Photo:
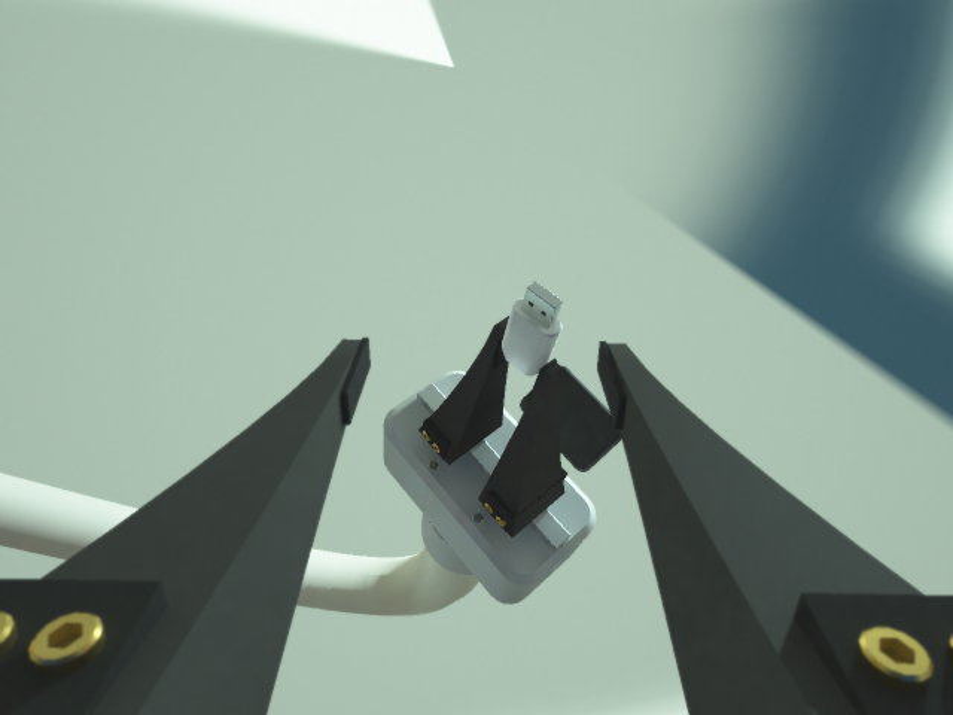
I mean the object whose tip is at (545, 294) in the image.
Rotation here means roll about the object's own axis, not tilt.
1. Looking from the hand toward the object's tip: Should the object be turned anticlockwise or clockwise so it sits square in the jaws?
anticlockwise
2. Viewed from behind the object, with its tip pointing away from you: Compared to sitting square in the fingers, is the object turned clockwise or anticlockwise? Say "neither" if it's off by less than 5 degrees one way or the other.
clockwise
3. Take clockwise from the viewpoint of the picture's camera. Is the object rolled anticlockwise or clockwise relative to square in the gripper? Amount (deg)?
anticlockwise, 8 degrees
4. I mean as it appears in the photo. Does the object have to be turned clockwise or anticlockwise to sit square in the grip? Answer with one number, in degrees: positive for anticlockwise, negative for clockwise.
-8
